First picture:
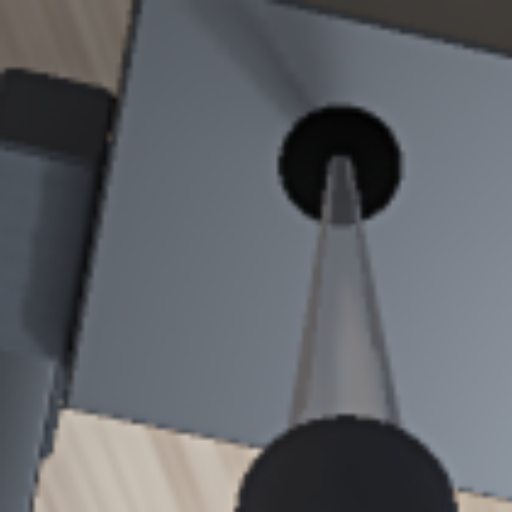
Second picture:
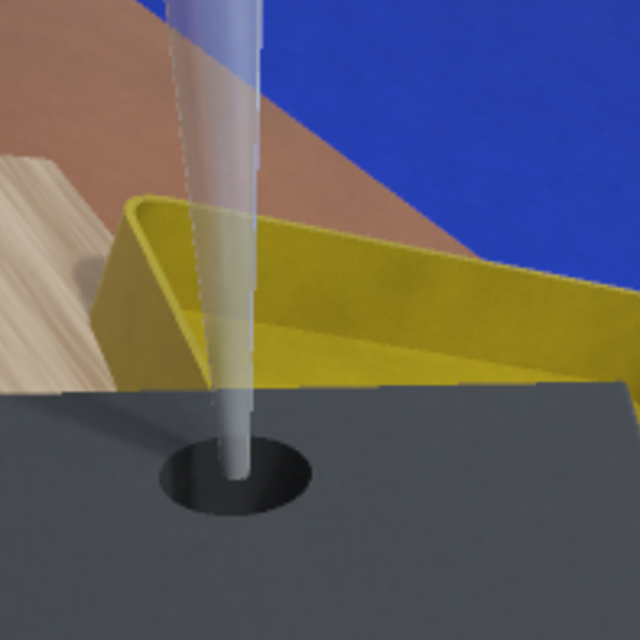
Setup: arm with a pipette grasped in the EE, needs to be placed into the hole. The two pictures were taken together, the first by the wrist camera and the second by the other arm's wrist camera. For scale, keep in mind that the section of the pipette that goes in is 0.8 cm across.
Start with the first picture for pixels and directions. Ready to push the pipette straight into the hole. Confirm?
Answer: Yes. It's lined up and straight, so slide it straight in.
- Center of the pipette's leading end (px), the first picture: [340, 166]
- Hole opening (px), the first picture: [340, 166]
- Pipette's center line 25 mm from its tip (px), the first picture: [342, 305]
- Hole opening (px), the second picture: [235, 474]
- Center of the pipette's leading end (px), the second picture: [235, 472]
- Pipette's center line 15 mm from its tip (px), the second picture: [224, 229]
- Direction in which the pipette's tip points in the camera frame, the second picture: [0.01, 0.80, 0.60]
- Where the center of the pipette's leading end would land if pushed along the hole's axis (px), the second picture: [235, 474]
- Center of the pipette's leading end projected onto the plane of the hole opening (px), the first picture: [340, 166]

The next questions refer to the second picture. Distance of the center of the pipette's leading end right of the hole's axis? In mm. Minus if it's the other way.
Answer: 0.0

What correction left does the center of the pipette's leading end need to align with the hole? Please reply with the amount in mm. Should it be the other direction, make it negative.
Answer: 0.0
